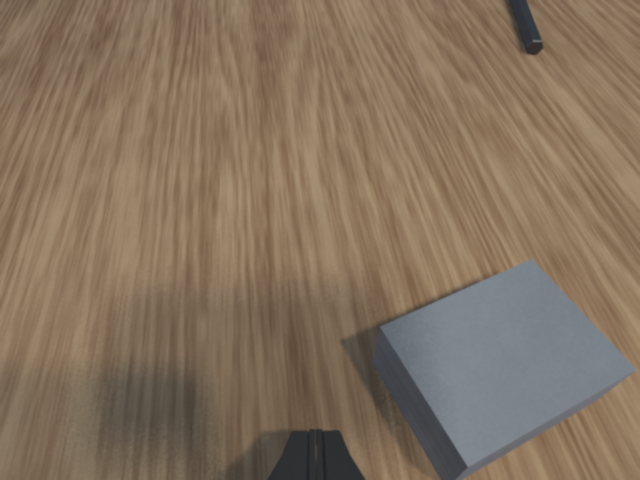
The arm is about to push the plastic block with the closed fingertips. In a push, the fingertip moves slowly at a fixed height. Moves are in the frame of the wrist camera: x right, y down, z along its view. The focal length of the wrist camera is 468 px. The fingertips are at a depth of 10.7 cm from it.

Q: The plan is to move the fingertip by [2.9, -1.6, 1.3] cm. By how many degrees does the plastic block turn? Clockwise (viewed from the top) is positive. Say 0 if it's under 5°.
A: 7

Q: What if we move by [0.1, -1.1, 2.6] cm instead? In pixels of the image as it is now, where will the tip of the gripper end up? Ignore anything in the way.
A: [321, 370]
